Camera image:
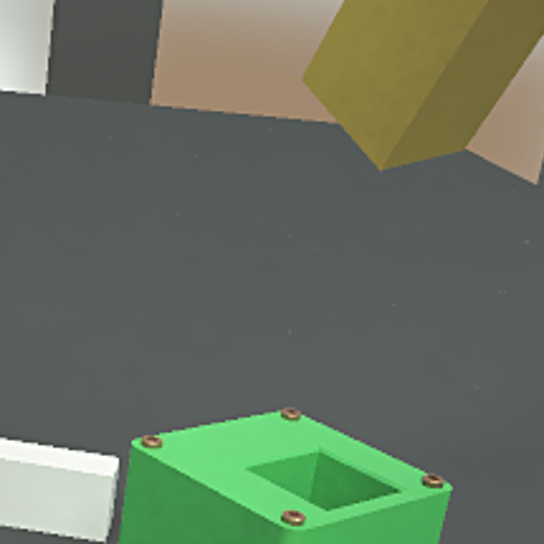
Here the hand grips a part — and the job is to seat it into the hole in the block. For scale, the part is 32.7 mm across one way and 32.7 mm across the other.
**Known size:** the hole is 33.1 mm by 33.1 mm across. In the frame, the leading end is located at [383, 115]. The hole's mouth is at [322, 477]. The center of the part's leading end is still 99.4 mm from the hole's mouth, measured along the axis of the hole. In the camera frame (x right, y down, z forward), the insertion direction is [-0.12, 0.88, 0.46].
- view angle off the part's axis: 60°
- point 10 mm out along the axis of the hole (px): [329, 444]
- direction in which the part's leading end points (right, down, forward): [-0.34, 0.53, 0.78]
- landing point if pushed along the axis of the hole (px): [311, 476]
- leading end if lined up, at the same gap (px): [396, 116]

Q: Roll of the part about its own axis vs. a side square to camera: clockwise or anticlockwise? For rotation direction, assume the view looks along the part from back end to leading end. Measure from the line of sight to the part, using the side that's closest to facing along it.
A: clockwise

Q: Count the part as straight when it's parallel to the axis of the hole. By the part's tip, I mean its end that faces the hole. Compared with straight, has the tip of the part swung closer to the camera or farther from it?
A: farther

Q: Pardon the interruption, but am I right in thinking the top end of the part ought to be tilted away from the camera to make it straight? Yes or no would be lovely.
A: Yes

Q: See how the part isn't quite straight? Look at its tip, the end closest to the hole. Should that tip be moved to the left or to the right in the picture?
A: Right
